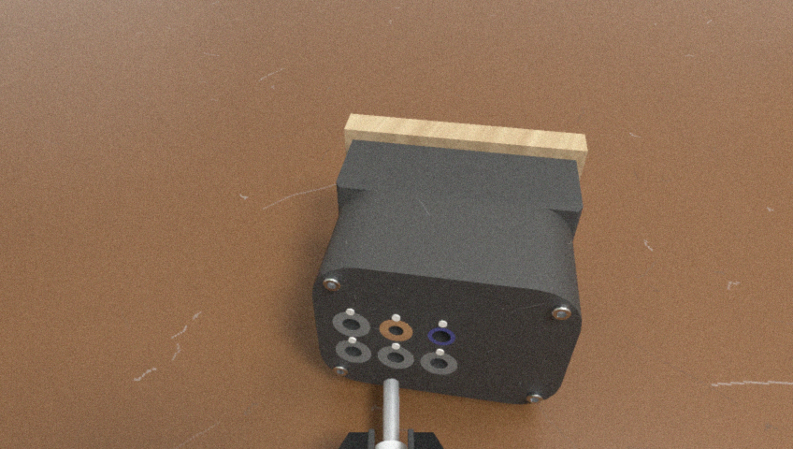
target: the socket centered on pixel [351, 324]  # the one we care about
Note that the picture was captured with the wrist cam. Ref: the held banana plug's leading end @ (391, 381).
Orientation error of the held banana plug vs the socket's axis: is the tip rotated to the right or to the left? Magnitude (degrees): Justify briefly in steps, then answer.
Tip at (391, 381)
10 mm back along its center line: (391, 416)
If it were straight, that would be at (384, 416)
The difference has a component of 6.6 px to the right
At about 4.06 px/mm, that's 6.6 / 4.06 = 1.6 mm
Its tail end leans asin(1.6 / 10) = 9° that way, so its tip points to the left
Answer: Left, 9°
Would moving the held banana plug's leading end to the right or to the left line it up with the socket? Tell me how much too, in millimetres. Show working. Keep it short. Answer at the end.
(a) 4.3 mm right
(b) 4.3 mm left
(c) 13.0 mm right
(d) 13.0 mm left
Tip at (391, 381), socket at (351, 324)
Gap along the axis ≈ 3.0 mm
Pushed straight in, it lands at (393, 371)
Its miss has a component of 51.0 px to the right
Scale that way ≈ 3.92 px/mm
Offset = 51.0 / 3.92 = 13.0 mm
Answer: d
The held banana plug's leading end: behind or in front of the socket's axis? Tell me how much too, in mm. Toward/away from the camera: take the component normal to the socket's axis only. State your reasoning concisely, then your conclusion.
Tip at (391, 381), socket at (351, 324)
Gap along the axis ≈ 3.0 mm
Pushed straight in, it lands at (393, 371)
Its miss has a component of 36.1 px away from the viewer
Scale that way ≈ 2.31 px/mm
Offset = 36.1 / 2.31 = 15.6 mm
Answer: Behind, 15.6 mm
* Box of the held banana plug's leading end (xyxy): [385, 378, 396, 384]
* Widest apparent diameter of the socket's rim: 18 px
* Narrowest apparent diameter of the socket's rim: 11 px
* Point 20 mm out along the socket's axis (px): (331, 396)
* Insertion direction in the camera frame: [0.16, -0.65, 0.74]
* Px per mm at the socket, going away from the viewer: 2.5
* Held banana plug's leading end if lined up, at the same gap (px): (348, 334)
